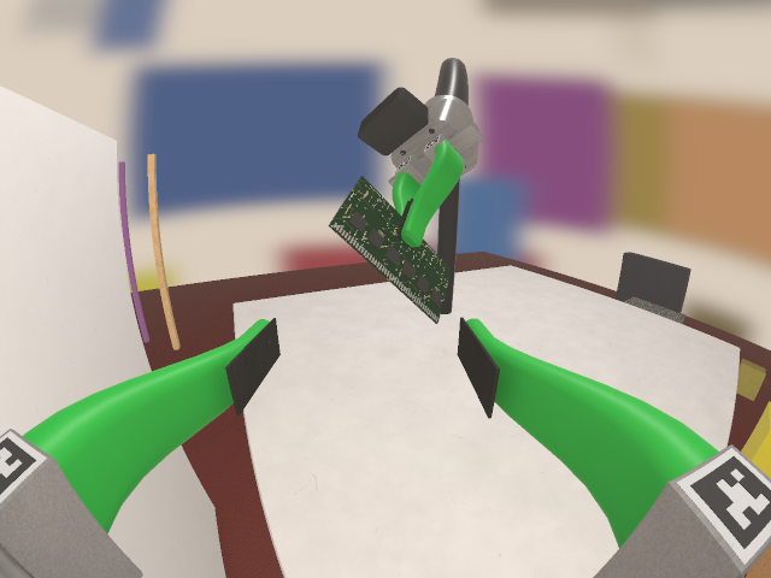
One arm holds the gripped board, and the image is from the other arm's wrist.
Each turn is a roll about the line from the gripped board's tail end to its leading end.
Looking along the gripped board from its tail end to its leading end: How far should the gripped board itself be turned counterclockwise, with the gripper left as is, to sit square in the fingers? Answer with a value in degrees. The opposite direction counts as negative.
-3
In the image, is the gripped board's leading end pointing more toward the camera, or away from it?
Toward
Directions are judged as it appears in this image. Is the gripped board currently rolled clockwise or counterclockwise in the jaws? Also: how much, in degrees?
3 degrees clockwise
